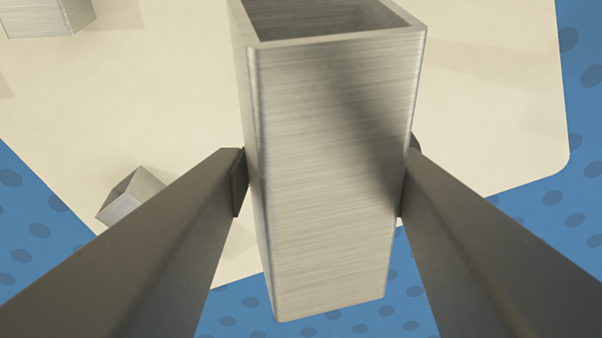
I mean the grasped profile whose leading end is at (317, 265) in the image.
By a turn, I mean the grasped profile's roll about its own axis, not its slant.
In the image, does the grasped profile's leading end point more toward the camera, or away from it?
Away
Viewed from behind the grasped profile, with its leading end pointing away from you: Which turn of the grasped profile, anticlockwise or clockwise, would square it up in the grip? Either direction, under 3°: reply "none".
Clockwise
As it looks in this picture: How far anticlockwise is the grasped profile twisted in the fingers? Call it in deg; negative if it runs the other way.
16
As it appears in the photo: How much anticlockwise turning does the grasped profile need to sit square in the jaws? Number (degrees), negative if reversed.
-16
